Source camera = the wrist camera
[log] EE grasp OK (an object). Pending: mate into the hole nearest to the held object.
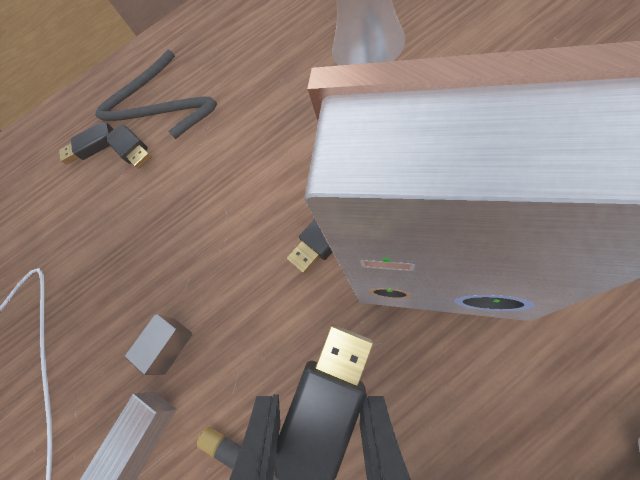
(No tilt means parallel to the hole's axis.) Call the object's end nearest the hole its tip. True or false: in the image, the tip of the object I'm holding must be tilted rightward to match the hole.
False

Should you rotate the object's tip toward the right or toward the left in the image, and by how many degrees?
Toward the left, 14.8°

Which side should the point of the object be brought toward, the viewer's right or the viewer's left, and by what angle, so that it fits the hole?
The viewer's left, 14.8°

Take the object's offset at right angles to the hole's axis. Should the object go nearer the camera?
Yes

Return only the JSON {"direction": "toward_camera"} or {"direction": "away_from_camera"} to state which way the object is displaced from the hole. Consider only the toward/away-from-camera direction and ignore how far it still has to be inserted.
{"direction": "away_from_camera"}

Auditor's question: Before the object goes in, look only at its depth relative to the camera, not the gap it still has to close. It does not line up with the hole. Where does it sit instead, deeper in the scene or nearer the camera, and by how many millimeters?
Deeper in the scene, 5 mm

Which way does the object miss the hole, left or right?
left

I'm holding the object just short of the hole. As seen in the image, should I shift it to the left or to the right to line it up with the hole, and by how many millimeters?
To the right, 8 mm

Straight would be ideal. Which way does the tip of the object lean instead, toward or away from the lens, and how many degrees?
Toward the lens, 14.0°
